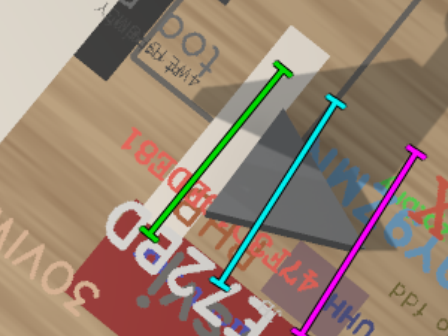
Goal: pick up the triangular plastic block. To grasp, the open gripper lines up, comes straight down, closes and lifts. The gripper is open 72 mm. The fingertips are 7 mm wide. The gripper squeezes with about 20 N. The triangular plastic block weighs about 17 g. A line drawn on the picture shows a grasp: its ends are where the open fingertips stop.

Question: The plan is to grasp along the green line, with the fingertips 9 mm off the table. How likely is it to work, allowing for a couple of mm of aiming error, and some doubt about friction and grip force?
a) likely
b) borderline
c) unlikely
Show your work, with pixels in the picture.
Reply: Open fingertips: [149, 234] and [283, 69]
Way in: clear.
Between the pads: nothing. They close 5 mm to the side of it.
Answer: c
